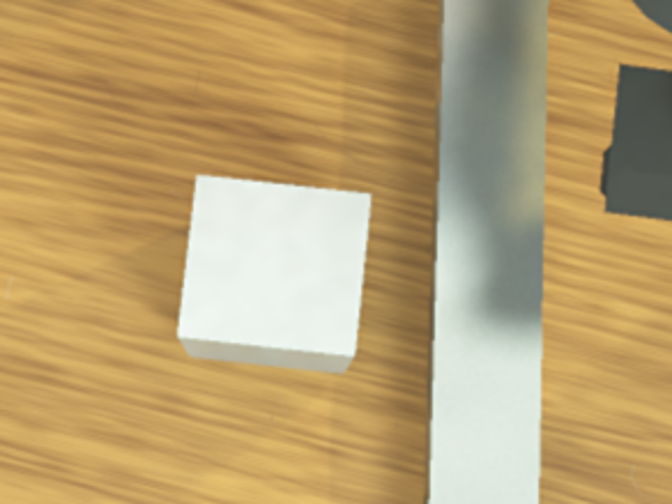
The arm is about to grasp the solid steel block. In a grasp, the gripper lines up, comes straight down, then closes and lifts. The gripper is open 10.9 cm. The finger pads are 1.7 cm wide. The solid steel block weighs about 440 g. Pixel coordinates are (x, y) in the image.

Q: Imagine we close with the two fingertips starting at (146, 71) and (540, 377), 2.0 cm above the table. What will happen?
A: It slips out as the fingers close.
